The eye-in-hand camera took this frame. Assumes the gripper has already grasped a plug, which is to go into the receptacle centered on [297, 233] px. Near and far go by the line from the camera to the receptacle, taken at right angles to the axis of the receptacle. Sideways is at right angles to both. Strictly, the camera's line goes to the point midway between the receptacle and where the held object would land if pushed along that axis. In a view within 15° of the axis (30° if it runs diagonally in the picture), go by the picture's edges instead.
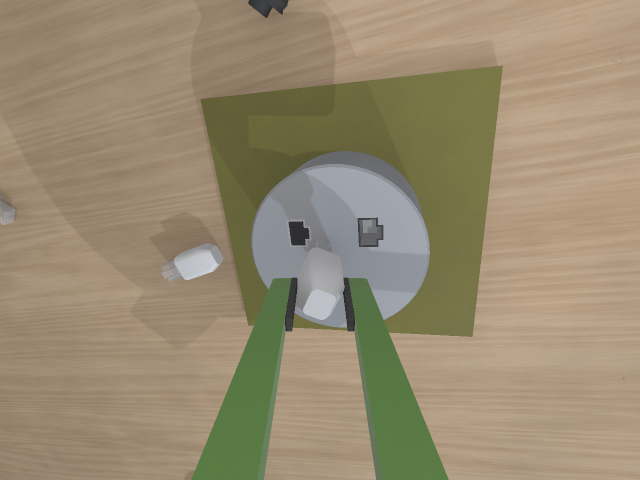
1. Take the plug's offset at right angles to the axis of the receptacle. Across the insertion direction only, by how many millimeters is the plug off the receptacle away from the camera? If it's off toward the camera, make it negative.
+2 mm
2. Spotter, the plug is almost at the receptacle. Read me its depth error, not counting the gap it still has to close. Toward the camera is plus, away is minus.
-2 mm
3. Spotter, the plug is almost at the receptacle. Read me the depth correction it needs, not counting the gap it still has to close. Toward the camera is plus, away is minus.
+2 mm
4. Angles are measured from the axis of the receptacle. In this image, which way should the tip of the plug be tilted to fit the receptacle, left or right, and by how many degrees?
Right, 9 degrees
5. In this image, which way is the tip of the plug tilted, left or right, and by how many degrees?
Left, 9 degrees
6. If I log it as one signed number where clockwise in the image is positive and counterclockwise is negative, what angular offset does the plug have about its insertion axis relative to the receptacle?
29°
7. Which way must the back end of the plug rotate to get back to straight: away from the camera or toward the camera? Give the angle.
Away from the camera, 6°
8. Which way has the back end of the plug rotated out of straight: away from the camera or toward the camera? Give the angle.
Toward the camera, 6°
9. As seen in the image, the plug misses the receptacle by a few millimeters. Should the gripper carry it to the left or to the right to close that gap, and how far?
To the left, 13 mm
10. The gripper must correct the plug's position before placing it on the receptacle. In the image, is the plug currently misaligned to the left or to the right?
To the right
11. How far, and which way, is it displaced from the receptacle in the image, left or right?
13 mm right
